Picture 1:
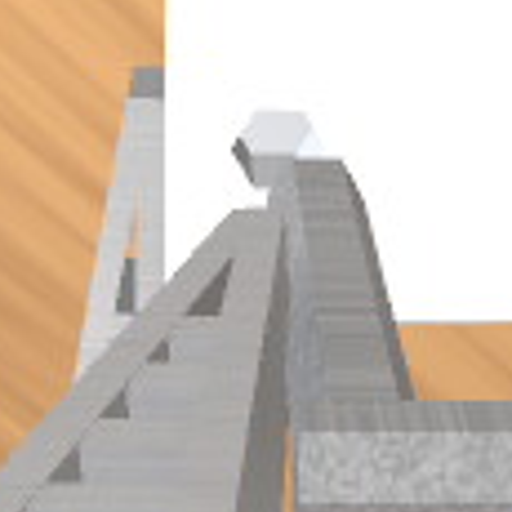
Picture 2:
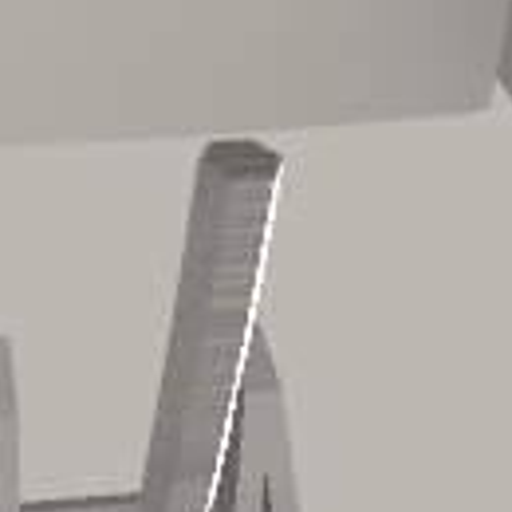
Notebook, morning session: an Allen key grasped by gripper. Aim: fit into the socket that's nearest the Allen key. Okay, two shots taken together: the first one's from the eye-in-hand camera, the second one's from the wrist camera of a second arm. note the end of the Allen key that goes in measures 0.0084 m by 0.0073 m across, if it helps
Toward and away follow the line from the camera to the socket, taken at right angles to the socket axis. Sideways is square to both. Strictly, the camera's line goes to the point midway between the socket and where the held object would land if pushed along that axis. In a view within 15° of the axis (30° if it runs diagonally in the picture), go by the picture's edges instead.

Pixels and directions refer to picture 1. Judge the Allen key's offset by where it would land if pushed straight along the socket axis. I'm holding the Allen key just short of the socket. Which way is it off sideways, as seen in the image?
Right.
